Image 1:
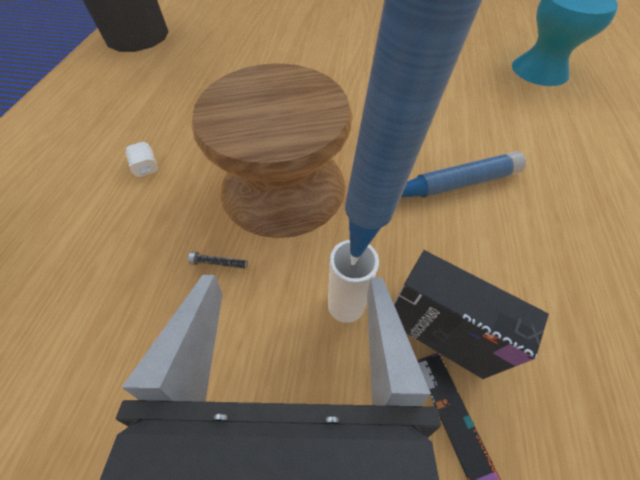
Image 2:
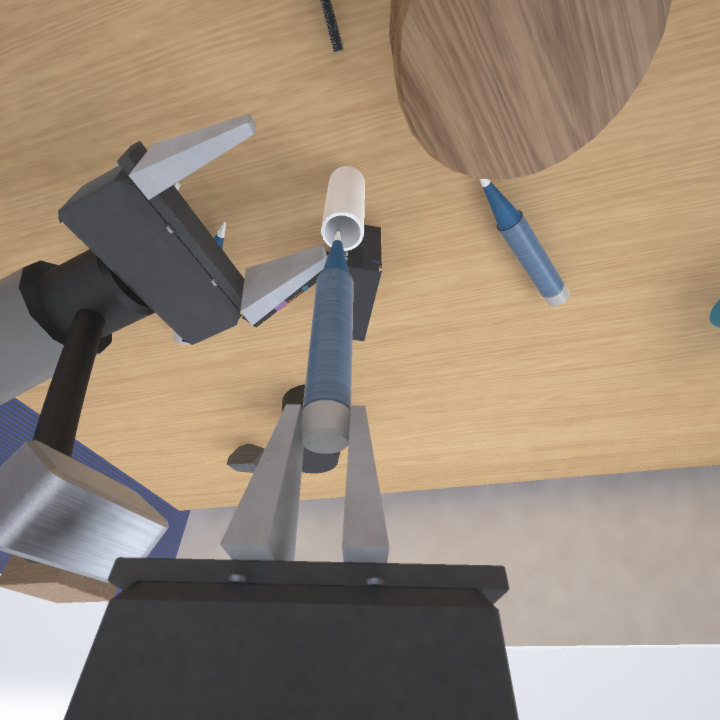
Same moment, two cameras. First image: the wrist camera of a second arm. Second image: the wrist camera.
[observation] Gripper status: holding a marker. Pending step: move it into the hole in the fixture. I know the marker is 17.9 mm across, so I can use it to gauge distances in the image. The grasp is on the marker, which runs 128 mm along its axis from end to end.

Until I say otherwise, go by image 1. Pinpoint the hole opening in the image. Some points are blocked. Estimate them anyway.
(354, 259)
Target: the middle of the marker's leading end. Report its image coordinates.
(352, 263)
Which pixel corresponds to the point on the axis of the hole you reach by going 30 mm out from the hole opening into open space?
(361, 224)
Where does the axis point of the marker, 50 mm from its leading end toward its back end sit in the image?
(372, 196)
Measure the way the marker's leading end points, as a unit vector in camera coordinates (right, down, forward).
[-0.05, 0.53, 0.85]
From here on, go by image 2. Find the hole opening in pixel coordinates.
(342, 232)
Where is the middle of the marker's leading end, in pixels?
(338, 232)
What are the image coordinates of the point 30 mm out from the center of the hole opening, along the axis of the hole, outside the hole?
(339, 263)
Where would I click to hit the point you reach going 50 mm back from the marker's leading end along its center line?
(334, 293)
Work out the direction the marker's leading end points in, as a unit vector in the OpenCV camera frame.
[0.00, -0.77, 0.63]
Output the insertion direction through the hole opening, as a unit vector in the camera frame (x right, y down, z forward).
[0.02, -0.74, 0.67]
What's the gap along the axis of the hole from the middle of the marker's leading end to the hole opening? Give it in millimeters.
0.2 mm
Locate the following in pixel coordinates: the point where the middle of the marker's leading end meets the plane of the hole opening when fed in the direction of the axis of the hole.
(338, 232)
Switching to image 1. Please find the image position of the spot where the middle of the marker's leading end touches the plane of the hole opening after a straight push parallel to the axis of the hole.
(352, 263)
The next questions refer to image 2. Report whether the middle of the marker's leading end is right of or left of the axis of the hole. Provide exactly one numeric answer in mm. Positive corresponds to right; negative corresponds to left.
-2.3
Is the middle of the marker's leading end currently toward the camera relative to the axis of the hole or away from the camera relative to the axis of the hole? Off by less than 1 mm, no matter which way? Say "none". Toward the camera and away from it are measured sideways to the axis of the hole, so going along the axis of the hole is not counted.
none
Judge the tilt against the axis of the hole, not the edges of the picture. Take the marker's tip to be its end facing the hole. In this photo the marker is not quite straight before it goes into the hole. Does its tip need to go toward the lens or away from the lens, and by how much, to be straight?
Away from the lens, 2.8°
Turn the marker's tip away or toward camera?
away
